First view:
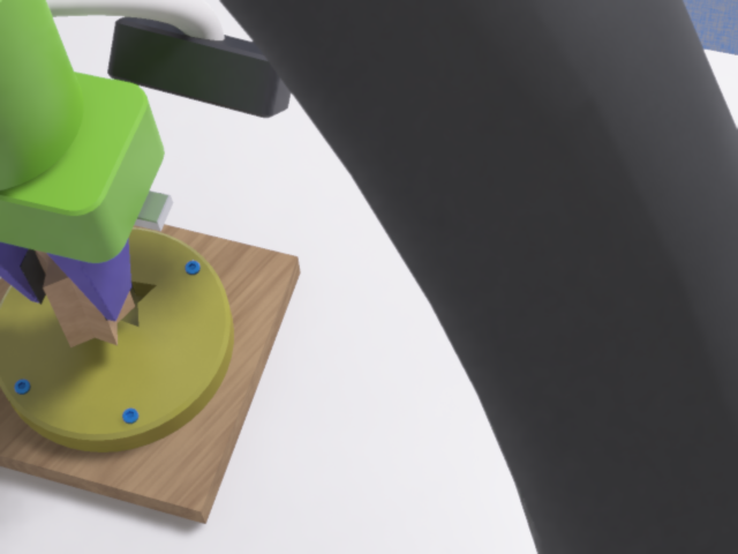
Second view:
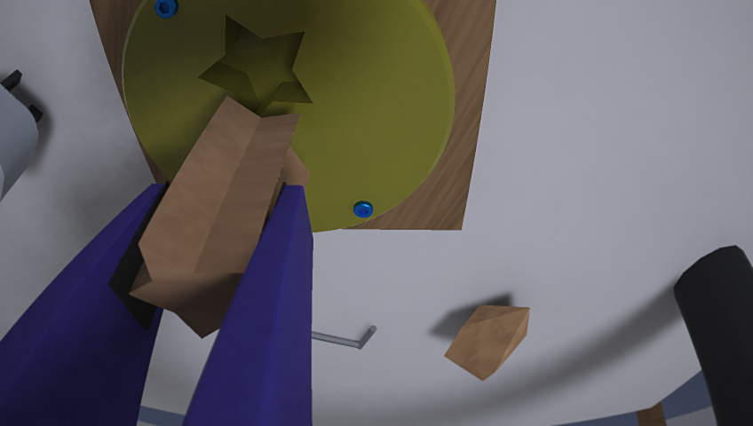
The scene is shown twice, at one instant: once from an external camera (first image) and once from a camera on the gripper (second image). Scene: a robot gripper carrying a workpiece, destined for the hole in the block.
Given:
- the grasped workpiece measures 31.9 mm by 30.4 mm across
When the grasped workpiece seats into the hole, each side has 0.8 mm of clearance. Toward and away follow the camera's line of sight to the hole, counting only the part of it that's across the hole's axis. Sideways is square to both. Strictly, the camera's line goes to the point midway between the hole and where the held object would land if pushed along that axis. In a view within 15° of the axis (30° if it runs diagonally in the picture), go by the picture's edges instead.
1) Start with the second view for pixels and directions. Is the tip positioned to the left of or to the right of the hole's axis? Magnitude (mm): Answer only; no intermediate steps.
9.9 mm right

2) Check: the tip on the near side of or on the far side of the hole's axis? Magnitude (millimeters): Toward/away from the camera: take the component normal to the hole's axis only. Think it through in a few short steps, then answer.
The second view: tip at x=257, y=145, hole at x=256, y=72
The first view: tip at x=96, y=318, hole at x=116, y=297
Let g be the gap along the axis, d the offset away from the second view's camera, and s the offset to the right in the second view
s ≈ 9.9 mm
In the second view it looks 16.8 mm out along the axis: 0.5 g + 0.86 d - 0.08 s = 16.8
In the first view it looks -5.0 mm out along the axis: 0.52 g - 0.21 d - 0.82 s = -5.0
Solving: g = 11.5 mm, d = 13.7 mm
Answer: 13.7 mm to the far side

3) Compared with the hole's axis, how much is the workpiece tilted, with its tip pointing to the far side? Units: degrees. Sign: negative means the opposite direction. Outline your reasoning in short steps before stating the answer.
If it were straight, the workpiece would be seen about 39° from end-on
It's seen about 39° from end-on
Its back end leans 39 - 39 = 0°
Answer: 0
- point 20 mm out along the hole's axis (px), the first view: x=107, y=274
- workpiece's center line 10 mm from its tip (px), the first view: x=92, y=306
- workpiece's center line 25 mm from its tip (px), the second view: x=230, y=209
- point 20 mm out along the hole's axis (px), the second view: x=233, y=108
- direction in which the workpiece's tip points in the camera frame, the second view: [0.03, -0.70, 0.72]
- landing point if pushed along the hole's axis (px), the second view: x=267, y=123
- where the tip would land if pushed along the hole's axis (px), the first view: x=102, y=331

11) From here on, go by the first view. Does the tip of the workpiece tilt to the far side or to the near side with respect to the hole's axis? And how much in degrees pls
0°

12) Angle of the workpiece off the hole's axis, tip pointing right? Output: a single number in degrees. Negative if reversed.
0
